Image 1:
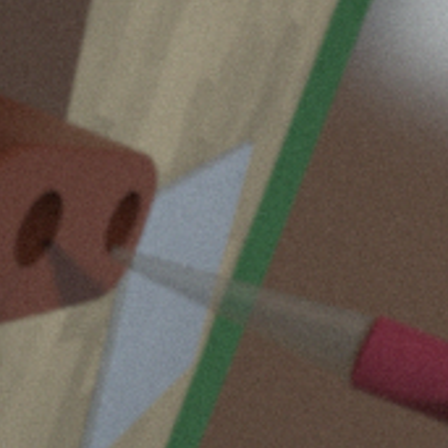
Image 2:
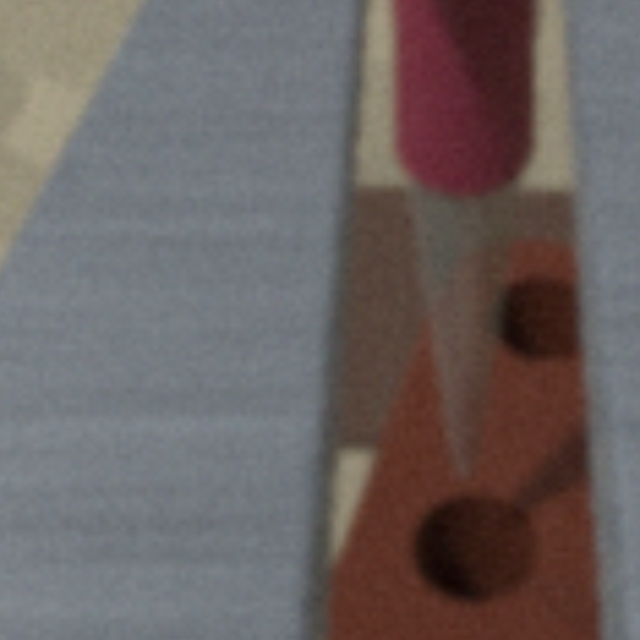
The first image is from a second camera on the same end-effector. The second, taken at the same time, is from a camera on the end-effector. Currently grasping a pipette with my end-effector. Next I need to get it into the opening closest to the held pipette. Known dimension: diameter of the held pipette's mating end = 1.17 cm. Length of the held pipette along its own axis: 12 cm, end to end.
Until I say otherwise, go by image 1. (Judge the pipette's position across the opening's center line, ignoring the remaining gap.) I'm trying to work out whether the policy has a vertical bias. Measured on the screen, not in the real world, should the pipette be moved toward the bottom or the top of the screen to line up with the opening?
Bottom
